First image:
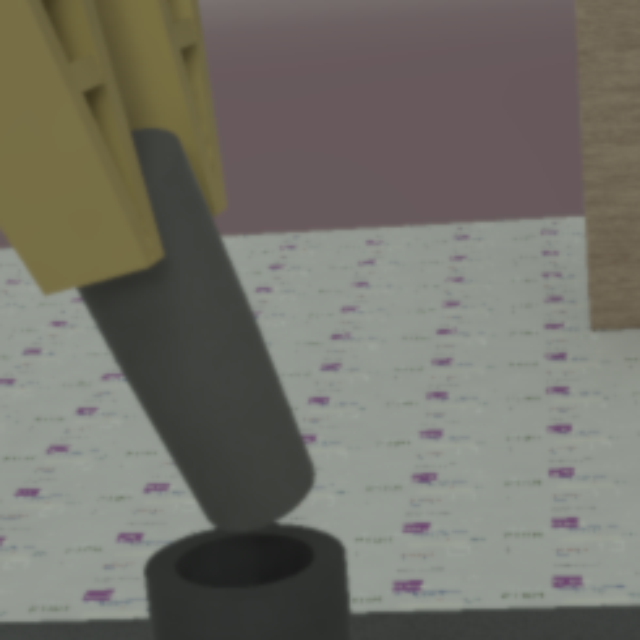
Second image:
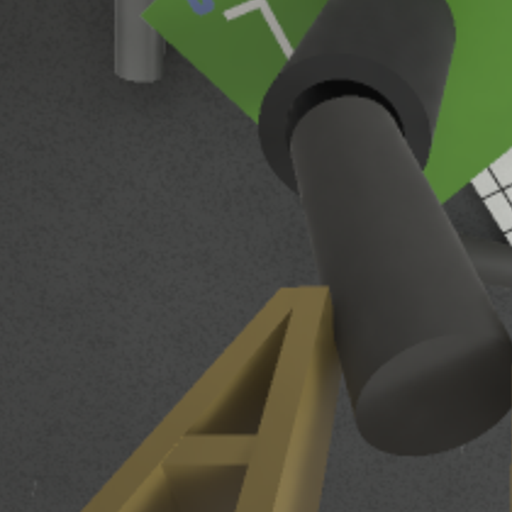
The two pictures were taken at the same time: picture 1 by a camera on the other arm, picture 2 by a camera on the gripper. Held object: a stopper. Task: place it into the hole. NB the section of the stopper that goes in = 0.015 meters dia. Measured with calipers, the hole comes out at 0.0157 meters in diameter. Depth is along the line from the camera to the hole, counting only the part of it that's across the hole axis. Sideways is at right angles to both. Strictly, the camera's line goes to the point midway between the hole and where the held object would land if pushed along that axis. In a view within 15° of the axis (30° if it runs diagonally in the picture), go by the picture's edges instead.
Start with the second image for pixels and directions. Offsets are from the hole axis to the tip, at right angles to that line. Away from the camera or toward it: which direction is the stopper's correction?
Away from the camera.
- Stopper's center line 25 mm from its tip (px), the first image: x=172, y=309
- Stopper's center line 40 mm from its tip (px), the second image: x=435, y=381

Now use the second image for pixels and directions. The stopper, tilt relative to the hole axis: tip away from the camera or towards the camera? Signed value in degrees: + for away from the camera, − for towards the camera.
-1

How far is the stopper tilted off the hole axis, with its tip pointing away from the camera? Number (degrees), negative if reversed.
-1

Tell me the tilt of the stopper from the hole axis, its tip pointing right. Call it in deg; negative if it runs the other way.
-24
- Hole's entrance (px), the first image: x=245, y=560
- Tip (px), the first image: x=259, y=490
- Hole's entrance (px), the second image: x=344, y=135
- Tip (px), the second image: x=344, y=142

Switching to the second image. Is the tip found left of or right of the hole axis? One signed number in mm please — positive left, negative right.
-0.3
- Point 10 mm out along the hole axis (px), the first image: x=236, y=475
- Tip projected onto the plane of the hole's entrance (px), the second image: x=356, y=114
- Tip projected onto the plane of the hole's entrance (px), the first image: x=266, y=566
